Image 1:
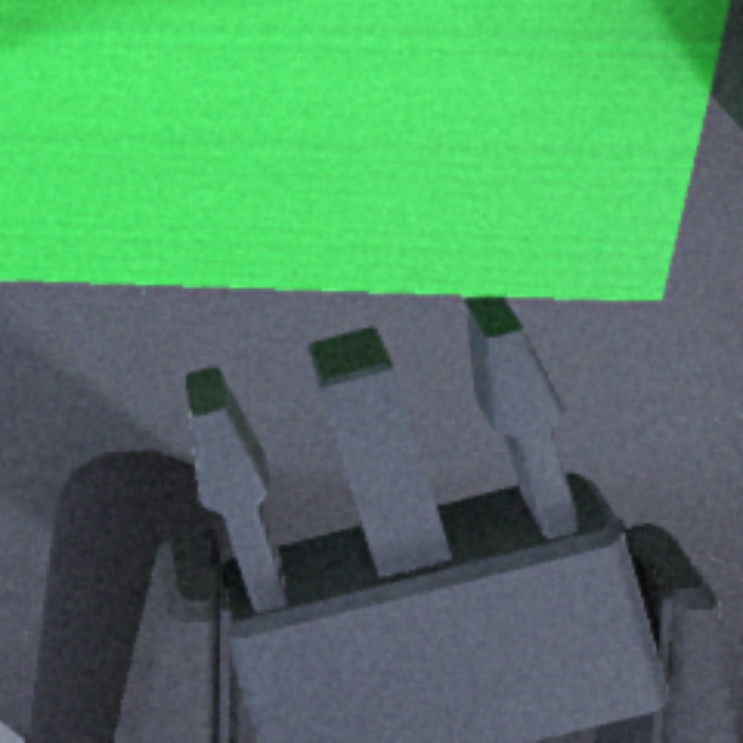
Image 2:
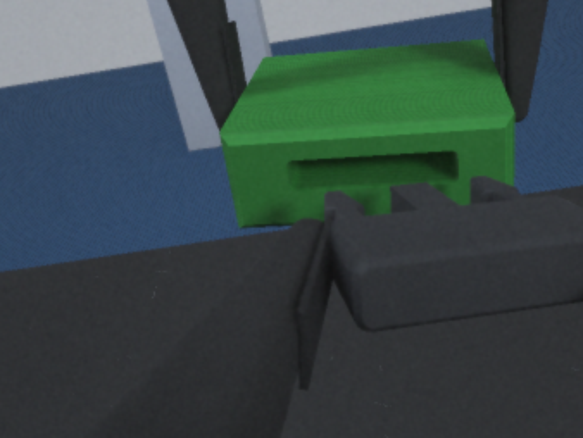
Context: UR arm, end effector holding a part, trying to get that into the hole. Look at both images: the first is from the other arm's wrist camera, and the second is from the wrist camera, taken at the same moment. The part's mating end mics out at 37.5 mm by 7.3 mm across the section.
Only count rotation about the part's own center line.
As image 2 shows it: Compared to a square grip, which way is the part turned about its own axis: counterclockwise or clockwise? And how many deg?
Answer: 3 degrees counterclockwise

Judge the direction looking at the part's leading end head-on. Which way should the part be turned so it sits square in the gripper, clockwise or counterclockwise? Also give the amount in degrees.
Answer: 3 degrees counterclockwise
